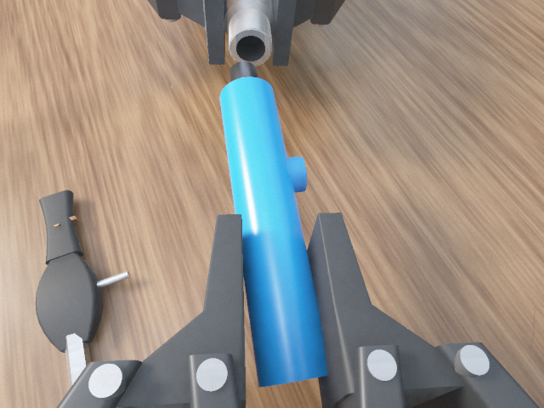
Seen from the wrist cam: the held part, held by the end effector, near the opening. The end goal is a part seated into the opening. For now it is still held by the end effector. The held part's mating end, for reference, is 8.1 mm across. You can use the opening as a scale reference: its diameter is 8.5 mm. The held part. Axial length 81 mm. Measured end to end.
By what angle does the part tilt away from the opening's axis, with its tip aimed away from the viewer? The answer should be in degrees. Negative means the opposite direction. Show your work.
If it were straight, the part would be seen about 38° from end-on
It's seen about 46° from end-on
Its tail end leans 46 - 38 = 8° away from the viewer, so its tip points toward the viewer
So: -8

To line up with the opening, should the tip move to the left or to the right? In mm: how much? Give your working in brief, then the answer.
Tip at (242, 71), opening at (250, 49)
Gap along the axis ≈ 7.2 mm
Pushed straight in, it lands at (242, 55)
Its miss has a component of 8.9 px to the left
Scale that way ≈ 3.41 px/mm
Offset = 8.9 / 3.41 = 2.6 mm
So: 2.6 mm right

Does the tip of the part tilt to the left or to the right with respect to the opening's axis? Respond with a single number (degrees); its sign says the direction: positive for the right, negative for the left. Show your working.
Tip at (242, 71)
50 mm back along its center line: (270, 235)
If it were straight, that would be at (247, 223)
The difference has a component of 23.2 px to the right
At about 4.48 px/mm, that's 23.2 / 4.48 = 5.2 mm
Its tail end leans asin(5.2 / 50) = 6° that way, so its tip points to the left
So: -6

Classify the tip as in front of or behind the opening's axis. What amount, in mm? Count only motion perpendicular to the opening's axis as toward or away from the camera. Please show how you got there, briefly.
Tip at (242, 71), opening at (250, 49)
Gap along the axis ≈ 7.2 mm
Pushed straight in, it lands at (242, 55)
Its miss has a component of 6.6 px away from the viewer
Scale that way ≈ 3.0 px/mm
Offset = 6.6 / 3.0 = 2.2 mm
So: 2.2 mm behind

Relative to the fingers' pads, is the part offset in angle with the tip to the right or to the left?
Left
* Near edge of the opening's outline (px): (250, 35)
